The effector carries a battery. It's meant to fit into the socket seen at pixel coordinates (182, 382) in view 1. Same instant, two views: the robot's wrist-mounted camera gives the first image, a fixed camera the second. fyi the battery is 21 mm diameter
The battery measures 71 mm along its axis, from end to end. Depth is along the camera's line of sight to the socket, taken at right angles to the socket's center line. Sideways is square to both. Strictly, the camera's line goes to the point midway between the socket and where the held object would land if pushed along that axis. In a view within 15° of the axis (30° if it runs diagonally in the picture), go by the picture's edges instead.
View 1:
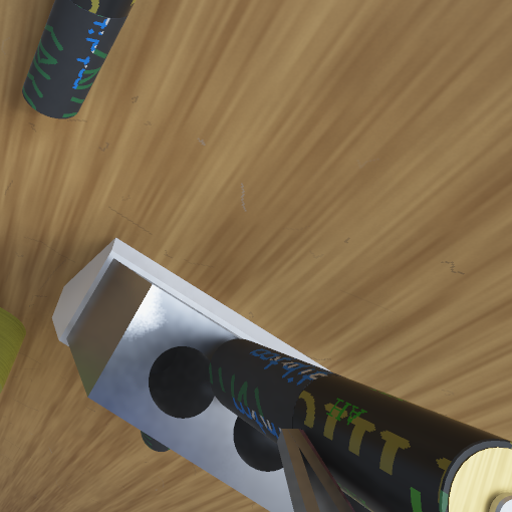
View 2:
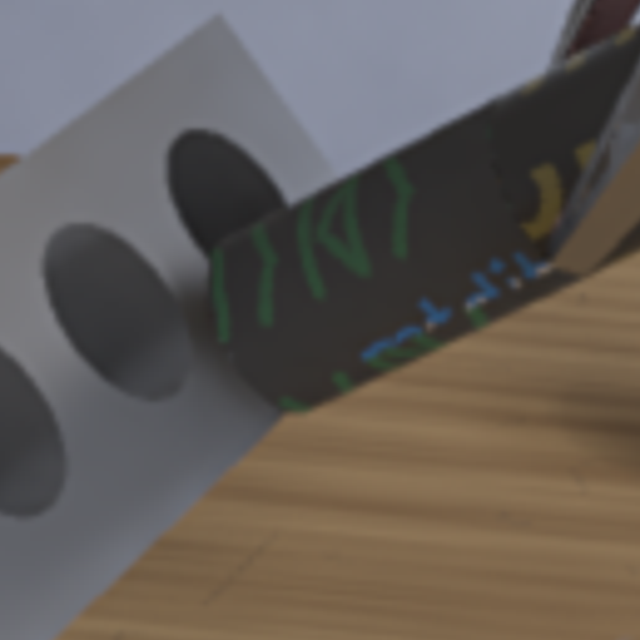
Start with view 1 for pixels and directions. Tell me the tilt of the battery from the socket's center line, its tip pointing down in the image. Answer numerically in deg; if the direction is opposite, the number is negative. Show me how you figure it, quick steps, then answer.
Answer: Tip at (241, 375)
50 mm back along its center line: (387, 454)
If it were straight, that would be at (382, 489)
The difference has a component of 29.9 px up in the image
At about 5.28 px/mm, that's 29.9 / 5.28 = 5.7 mm
Its tail end leans asin(5.7 / 50) = 7° that way, so its tip points down in the image
Answer: 7

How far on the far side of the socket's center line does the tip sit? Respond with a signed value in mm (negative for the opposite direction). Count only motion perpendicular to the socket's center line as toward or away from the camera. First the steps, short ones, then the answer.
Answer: View 1: tip at (241, 375), socket at (182, 382)
View 2: tip at (265, 326), socket at (235, 212)
Let g be the gap along the axis, d the offset away from view 1's camera, and s the offset downward in view 1
s ≈ -13.8 mm
In view 1 it looks 9.3 mm out along the axis: 0.5 g + 0.86 d + 0.08 s = 9.3
In view 2 it looks -4.4 mm out along the axis: 0.85 g - 0.52 d + 0.08 s = -4.4
Solving: g = 2.6 mm, d = 10.6 mm
Answer: 10.6

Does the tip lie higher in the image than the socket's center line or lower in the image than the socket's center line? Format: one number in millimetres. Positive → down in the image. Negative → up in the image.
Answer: -13.8

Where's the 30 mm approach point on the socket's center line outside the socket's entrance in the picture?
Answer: (232, 438)

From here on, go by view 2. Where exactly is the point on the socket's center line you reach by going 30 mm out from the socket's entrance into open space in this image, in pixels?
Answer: (429, 73)

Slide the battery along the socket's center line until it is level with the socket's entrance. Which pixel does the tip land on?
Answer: (248, 338)

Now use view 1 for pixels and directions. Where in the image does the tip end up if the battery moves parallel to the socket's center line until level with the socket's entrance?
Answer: (237, 371)
